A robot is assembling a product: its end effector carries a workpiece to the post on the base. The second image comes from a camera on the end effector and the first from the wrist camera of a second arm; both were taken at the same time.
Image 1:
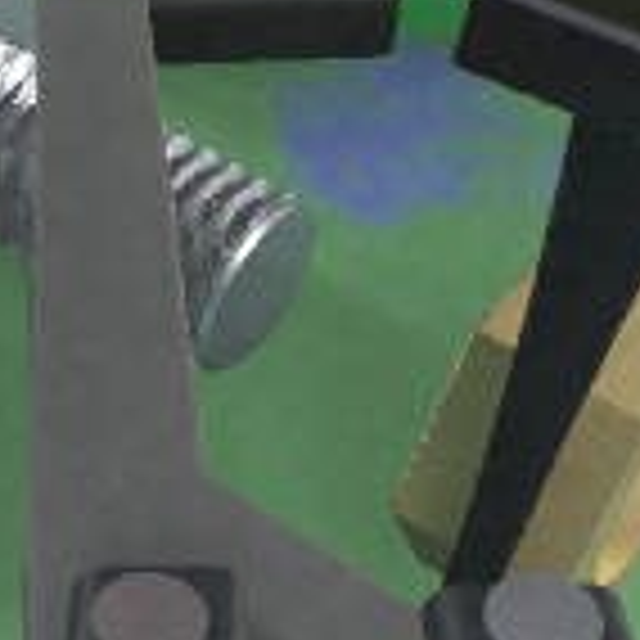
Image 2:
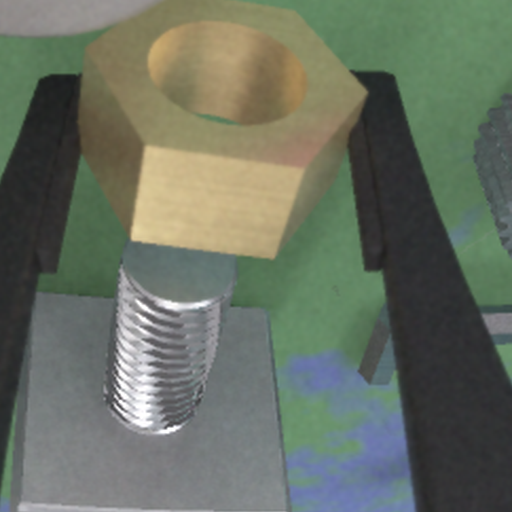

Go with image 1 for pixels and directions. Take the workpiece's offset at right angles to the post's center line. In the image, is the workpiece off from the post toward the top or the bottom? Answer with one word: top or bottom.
top
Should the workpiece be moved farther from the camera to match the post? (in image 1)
Yes
